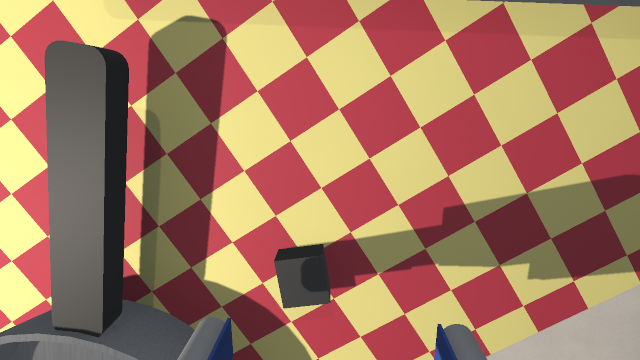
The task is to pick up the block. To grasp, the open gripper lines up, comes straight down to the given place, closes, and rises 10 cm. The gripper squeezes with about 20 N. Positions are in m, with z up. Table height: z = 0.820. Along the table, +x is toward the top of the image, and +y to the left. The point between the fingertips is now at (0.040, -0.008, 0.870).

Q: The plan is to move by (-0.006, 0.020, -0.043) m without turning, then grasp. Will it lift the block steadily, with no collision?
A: Yes

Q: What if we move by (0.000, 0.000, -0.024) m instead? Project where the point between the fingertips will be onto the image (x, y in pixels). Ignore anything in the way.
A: (333, 302)

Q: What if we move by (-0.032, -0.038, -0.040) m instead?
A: (408, 342)

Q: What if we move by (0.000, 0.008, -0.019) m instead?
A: (314, 309)

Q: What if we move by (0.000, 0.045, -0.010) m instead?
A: (221, 319)
